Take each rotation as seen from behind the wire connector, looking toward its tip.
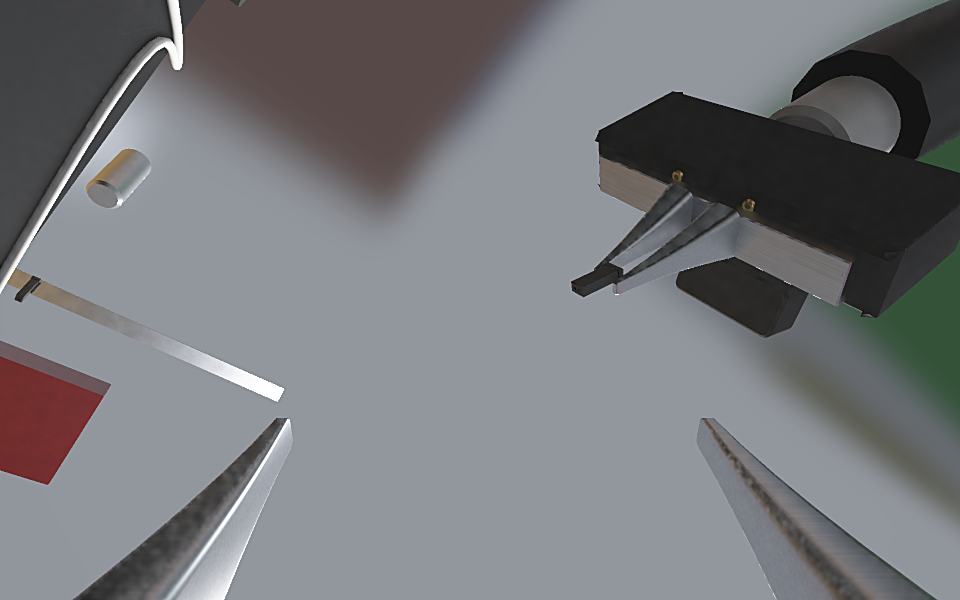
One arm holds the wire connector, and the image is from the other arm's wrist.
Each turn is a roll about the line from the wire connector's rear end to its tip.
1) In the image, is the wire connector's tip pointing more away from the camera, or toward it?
Toward
